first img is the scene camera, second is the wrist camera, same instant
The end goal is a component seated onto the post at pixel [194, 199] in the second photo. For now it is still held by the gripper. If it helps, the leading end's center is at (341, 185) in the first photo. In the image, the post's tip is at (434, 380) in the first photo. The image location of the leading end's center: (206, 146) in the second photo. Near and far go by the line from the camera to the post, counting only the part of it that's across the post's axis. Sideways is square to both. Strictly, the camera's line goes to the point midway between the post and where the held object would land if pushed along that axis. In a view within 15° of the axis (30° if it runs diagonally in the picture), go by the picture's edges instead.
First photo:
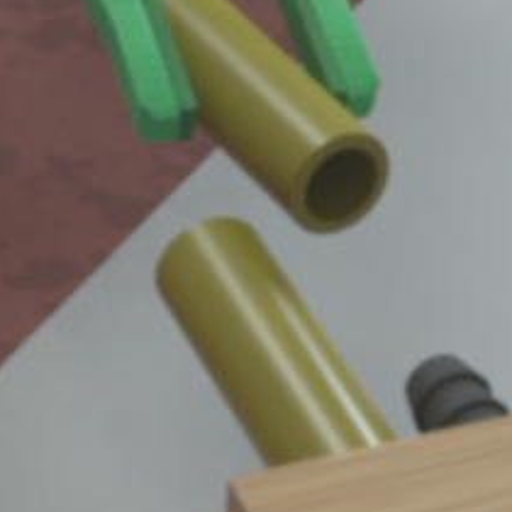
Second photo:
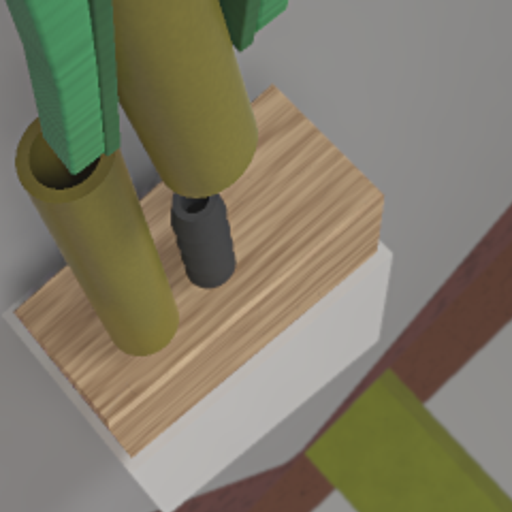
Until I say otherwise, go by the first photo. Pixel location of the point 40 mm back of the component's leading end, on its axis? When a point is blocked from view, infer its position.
(195, 46)

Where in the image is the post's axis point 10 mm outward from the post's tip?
(402, 334)

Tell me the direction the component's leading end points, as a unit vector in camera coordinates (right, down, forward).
[0.50, 0.47, -0.73]

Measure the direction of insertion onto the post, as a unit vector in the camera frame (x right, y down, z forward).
[0.38, 0.53, -0.76]

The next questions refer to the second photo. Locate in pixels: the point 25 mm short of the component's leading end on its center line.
(151, 18)

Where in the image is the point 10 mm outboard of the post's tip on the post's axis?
(185, 163)

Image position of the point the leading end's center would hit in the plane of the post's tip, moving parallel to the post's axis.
(227, 250)

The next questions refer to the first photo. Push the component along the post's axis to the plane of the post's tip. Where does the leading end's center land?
(430, 307)

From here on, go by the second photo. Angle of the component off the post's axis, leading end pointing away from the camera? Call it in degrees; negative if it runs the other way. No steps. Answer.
2

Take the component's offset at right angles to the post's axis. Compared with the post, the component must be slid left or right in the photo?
Left

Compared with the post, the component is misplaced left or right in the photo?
Right

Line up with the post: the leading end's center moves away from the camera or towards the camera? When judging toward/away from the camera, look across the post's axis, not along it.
away

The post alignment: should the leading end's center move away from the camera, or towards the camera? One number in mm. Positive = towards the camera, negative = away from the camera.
-12

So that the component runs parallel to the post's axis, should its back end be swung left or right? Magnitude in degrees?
right, 7 deg

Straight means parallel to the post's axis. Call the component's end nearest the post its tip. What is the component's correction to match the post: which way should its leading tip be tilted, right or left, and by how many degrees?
Left, 7 degrees

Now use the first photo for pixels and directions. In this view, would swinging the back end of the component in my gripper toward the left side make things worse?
Yes

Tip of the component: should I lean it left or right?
Left.
